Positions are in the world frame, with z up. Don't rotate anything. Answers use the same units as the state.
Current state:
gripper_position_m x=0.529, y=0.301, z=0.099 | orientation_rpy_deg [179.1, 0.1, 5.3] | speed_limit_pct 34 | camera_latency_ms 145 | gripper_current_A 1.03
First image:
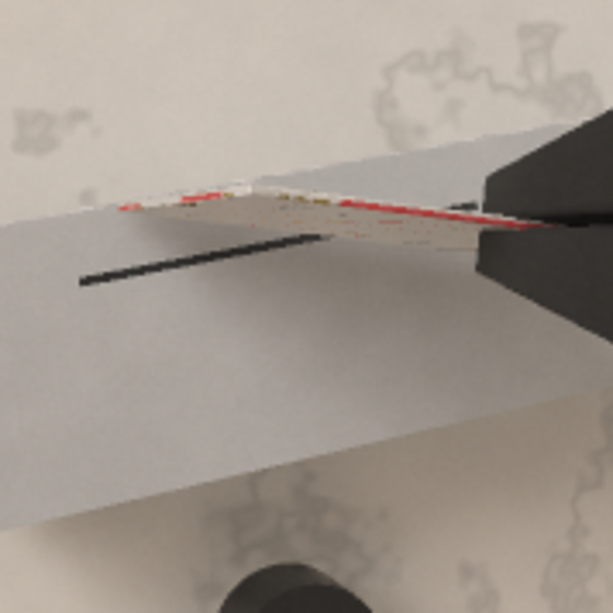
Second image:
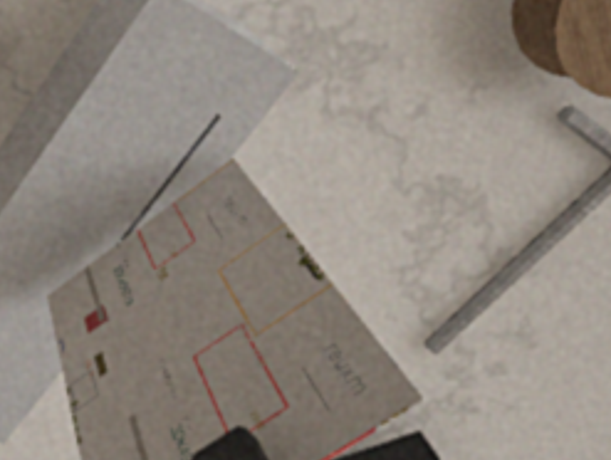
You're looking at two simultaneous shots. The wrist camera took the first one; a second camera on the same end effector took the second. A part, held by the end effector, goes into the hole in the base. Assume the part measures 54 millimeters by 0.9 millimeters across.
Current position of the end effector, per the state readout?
x=0.529, y=0.301, z=0.099

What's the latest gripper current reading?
1.03 A
